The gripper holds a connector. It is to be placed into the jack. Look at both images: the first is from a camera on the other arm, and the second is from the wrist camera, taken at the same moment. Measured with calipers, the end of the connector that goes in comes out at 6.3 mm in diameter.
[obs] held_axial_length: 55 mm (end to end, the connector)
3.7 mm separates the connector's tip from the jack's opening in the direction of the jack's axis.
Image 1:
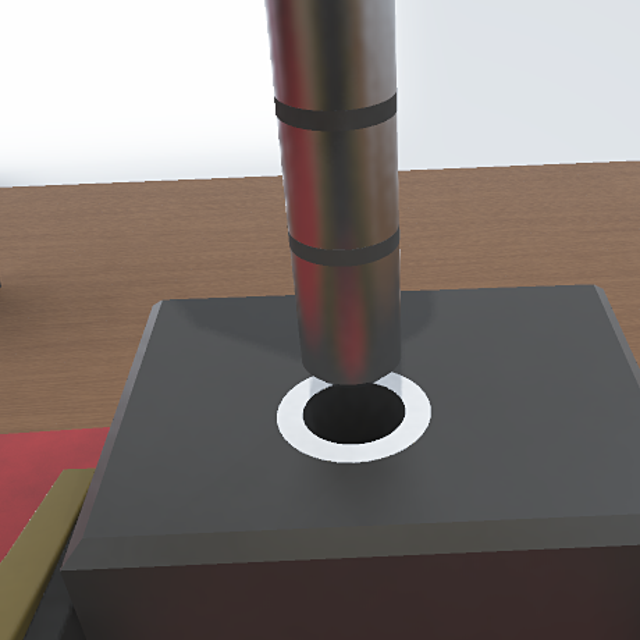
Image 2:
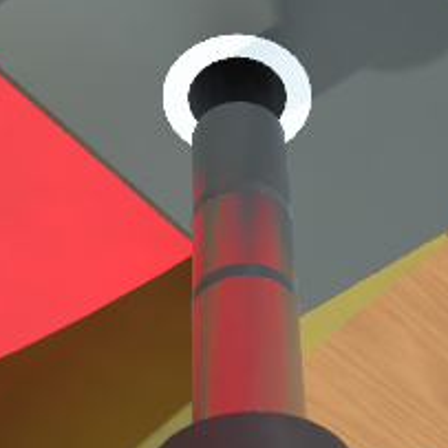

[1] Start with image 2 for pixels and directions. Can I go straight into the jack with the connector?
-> Yes. It's lined up and straight, so slide it straight in.
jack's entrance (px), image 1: (354, 412)
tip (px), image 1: (352, 367)
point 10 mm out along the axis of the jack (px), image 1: (345, 280)
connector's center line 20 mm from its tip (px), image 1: (332, 38)
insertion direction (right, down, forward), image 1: [0.01, 0.78, 0.62]
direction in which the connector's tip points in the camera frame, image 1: [0.01, 0.78, 0.62]
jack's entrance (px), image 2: (237, 98)
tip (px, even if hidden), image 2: (238, 131)
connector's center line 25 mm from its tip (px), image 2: (249, 409)
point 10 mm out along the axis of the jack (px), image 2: (240, 191)
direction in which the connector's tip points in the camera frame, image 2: [-0.05, -0.74, 0.67]
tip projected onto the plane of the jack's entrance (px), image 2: (237, 99)
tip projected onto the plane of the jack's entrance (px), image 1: (355, 412)
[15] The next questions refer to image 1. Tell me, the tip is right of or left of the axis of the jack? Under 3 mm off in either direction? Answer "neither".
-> neither
